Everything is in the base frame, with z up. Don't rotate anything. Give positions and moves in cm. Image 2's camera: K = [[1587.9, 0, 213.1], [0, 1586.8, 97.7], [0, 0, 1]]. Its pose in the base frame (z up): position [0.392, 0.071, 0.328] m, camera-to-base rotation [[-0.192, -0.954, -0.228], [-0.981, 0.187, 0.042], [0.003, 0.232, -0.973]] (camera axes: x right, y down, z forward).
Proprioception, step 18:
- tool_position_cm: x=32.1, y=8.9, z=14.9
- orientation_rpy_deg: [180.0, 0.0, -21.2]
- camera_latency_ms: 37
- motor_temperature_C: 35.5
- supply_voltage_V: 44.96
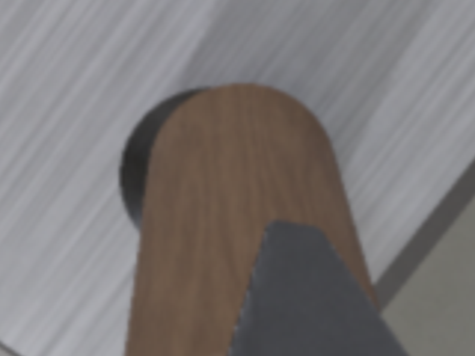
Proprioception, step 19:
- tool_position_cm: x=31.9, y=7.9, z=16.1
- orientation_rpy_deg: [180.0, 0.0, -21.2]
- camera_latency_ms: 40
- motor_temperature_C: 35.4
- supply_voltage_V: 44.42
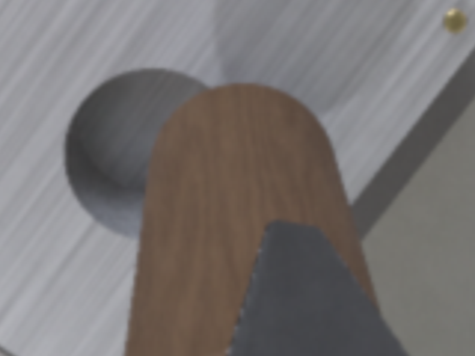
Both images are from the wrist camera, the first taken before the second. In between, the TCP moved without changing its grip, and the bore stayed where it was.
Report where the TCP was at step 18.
x=32.1, y=8.9, z=14.9
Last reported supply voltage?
44.42 V
